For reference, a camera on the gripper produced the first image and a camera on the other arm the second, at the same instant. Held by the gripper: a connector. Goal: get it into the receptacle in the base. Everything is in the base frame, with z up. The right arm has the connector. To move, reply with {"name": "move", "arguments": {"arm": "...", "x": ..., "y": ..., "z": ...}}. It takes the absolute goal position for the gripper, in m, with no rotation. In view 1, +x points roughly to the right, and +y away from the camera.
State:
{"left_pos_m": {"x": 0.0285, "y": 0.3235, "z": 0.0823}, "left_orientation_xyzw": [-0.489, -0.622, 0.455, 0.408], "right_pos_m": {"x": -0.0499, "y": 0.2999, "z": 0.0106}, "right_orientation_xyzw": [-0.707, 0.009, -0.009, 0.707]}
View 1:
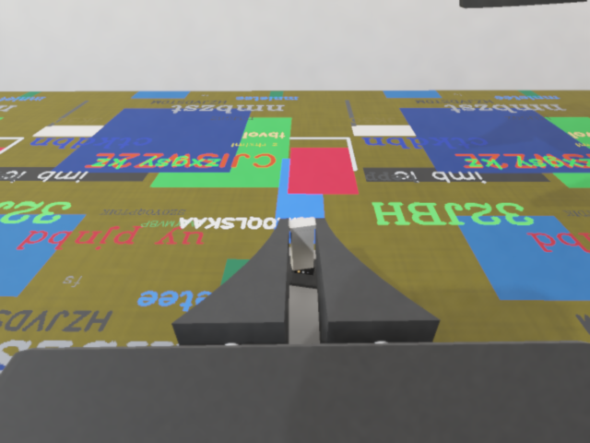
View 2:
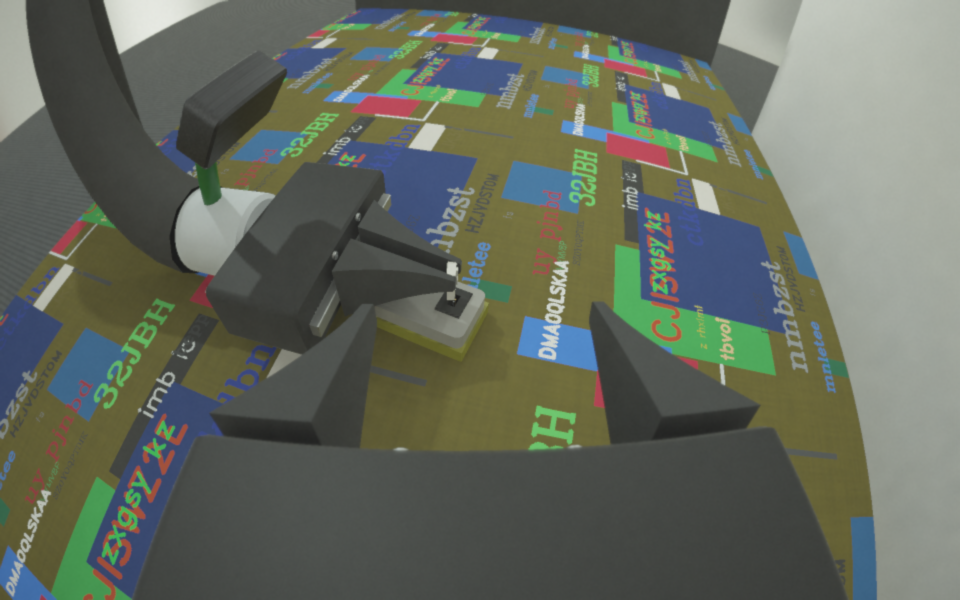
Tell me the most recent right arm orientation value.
[-0.707, 0.009, -0.009, 0.707]
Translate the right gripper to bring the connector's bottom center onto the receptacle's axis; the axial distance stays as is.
{"name": "move", "arguments": {"arm": "right", "x": -0.0493, "y": 0.3017, "z": 0.0106}}
